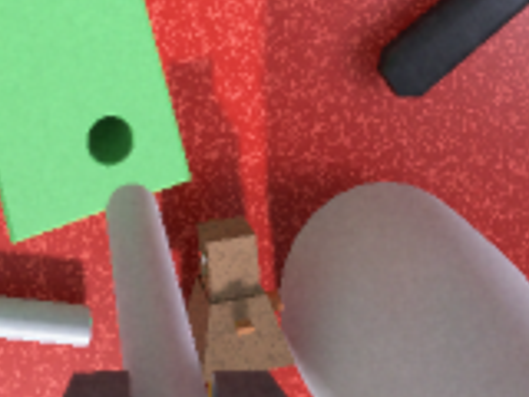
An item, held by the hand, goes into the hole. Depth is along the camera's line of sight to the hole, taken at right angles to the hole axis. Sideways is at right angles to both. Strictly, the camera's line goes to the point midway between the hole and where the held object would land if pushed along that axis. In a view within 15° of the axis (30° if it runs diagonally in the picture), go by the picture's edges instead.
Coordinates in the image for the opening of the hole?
(110, 140)

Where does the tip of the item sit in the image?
(132, 212)

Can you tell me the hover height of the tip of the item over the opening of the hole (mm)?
26.0

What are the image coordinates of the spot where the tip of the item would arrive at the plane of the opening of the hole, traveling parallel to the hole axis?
(94, 122)

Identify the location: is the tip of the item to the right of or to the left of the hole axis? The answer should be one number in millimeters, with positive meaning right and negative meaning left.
-1.1

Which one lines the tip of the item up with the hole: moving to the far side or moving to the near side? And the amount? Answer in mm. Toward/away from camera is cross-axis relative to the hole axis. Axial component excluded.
3.6 mm to the far side

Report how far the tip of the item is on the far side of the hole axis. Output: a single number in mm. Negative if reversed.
-3.6

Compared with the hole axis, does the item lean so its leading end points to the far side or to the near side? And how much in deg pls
9.5° to the far side

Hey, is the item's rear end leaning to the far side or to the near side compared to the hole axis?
Near side

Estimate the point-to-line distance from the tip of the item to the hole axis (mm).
3.8
